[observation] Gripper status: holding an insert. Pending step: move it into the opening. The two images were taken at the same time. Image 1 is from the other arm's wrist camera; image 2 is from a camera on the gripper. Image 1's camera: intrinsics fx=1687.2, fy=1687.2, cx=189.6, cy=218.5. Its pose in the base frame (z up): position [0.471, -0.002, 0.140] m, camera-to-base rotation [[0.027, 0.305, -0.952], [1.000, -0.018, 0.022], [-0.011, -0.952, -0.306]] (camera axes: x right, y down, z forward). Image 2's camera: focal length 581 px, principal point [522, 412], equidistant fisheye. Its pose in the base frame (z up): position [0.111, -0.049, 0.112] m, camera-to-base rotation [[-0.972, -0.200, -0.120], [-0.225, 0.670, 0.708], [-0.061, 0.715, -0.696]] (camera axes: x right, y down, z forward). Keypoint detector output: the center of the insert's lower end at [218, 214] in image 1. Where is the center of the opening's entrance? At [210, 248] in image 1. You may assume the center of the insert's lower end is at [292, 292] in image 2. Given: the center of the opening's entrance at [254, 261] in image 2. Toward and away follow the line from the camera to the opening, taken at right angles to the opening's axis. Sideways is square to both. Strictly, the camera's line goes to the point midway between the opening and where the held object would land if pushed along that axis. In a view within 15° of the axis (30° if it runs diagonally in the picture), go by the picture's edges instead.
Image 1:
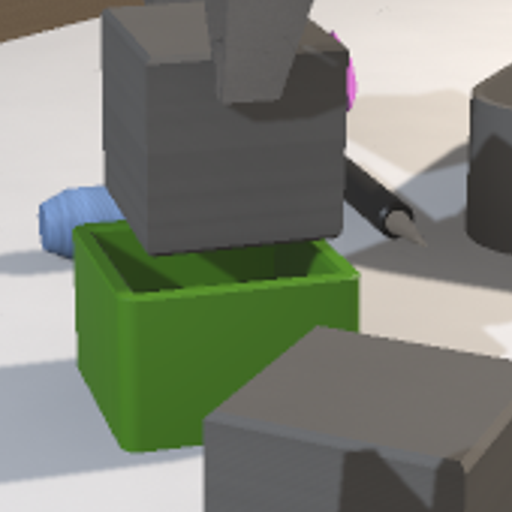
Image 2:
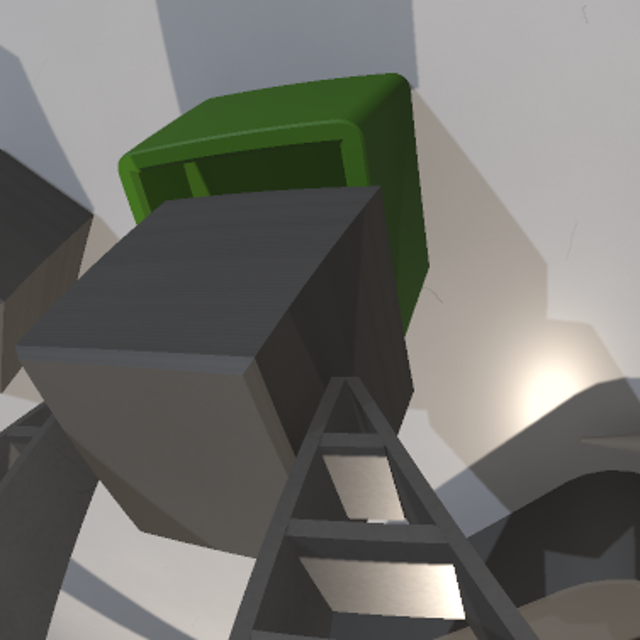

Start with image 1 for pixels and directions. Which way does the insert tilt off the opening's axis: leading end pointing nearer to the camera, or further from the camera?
further

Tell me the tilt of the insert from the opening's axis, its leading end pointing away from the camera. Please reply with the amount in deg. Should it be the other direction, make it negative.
4

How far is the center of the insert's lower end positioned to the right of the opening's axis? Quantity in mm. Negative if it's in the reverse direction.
1.7

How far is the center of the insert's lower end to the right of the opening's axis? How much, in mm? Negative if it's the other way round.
1.7

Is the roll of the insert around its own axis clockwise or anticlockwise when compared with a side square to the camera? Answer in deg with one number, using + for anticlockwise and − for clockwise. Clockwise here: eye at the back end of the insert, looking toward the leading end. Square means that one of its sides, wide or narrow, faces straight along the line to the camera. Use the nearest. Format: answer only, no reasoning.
16

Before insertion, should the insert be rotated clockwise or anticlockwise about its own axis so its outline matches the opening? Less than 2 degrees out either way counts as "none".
none

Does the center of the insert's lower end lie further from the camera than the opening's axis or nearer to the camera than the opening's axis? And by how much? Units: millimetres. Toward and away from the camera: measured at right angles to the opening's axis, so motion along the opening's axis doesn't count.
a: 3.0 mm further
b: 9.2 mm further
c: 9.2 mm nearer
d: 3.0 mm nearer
b

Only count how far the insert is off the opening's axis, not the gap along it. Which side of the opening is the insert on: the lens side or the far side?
the far side

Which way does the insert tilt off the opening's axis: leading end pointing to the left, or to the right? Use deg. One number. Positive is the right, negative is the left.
-1

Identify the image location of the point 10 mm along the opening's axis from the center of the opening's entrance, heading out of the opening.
[210, 201]

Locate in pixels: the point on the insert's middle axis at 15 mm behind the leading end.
[219, 145]

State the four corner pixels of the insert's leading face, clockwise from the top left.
[110, 191], [277, 176], [334, 238], [152, 257]

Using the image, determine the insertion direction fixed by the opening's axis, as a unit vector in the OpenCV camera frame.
[0.01, 0.95, 0.31]

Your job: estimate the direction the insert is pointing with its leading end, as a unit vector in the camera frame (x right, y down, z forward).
[0.00, 0.93, 0.37]

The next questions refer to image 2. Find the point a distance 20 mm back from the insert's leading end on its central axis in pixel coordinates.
[238, 370]

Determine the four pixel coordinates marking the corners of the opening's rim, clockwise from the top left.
[134, 174], [337, 145], [377, 348], [201, 347]

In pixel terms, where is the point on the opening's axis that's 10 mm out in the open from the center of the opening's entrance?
[230, 293]

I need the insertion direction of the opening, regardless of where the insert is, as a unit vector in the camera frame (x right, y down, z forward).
[0.06, -0.72, 0.70]

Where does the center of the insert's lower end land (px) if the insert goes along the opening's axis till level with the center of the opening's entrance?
[301, 279]

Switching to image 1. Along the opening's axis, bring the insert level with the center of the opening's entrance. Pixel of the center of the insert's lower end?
[218, 234]
